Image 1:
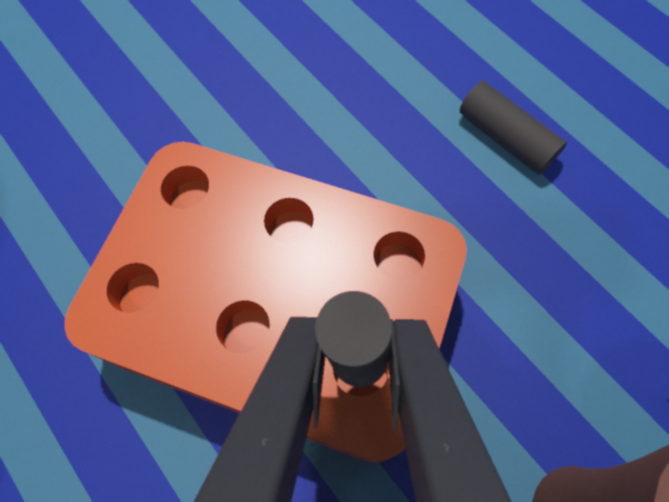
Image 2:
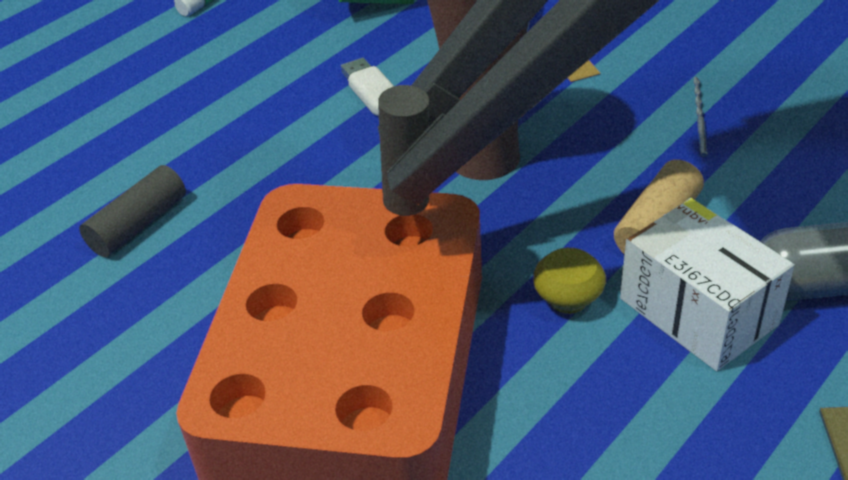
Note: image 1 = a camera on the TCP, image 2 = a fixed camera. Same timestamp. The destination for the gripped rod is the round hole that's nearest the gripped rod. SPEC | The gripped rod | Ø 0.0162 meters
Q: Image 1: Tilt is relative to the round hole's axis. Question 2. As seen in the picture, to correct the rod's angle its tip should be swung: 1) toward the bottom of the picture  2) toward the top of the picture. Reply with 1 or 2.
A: 1

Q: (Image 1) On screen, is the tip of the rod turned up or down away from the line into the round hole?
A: up

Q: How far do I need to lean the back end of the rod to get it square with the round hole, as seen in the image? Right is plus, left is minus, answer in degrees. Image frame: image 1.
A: 2°

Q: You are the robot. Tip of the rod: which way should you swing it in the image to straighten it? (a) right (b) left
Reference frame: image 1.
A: b
